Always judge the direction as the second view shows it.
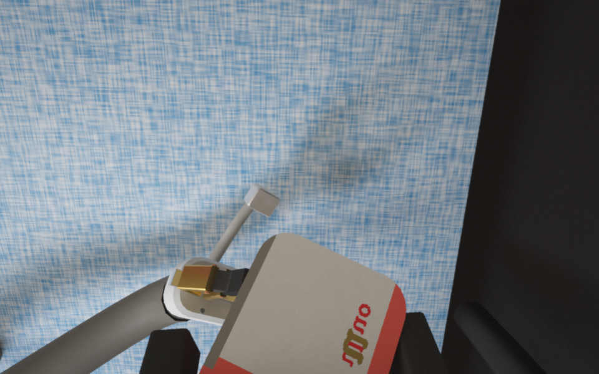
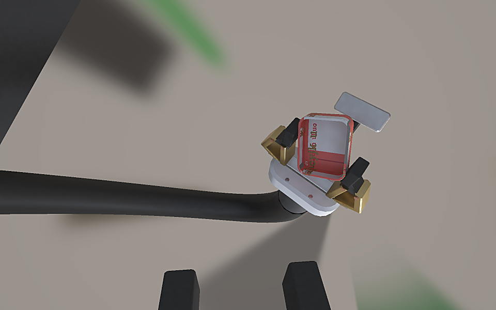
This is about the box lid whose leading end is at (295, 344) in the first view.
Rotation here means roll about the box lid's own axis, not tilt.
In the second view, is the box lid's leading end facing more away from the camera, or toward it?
Toward
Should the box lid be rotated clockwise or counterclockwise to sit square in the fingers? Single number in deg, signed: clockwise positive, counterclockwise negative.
27
